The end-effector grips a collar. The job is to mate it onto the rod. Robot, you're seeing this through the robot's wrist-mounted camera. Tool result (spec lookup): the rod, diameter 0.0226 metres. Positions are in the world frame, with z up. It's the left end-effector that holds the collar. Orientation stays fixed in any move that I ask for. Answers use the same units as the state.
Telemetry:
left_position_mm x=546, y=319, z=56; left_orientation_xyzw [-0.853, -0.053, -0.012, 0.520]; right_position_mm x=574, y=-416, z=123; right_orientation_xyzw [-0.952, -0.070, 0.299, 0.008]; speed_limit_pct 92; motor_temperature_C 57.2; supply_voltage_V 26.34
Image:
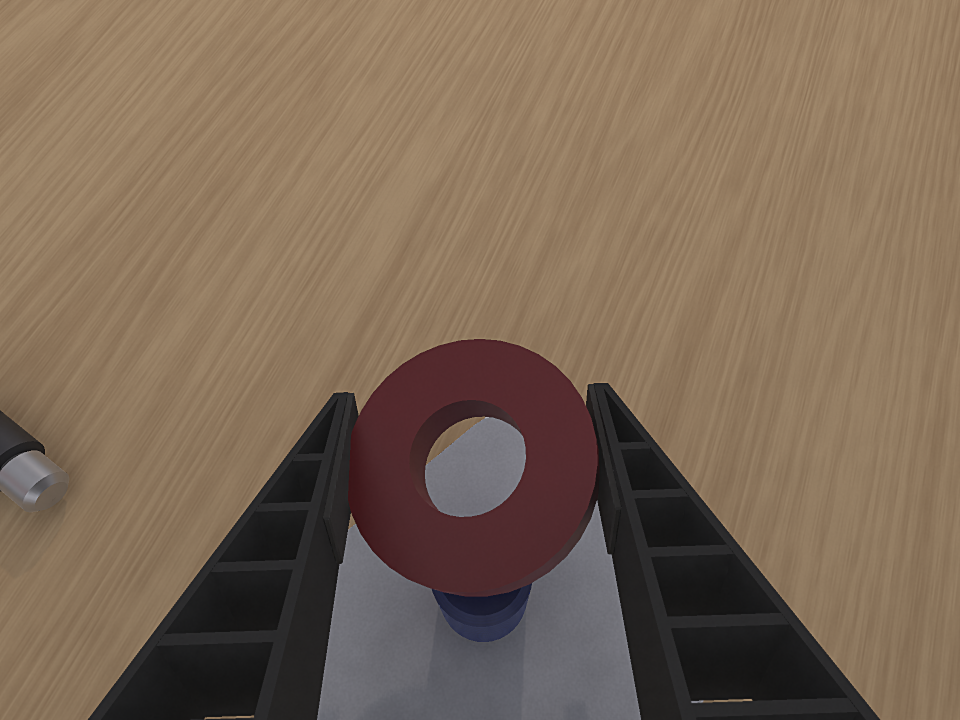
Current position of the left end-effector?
x=546, y=319, z=56
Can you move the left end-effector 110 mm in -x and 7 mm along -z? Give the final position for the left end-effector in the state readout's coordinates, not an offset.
x=436, y=319, z=49
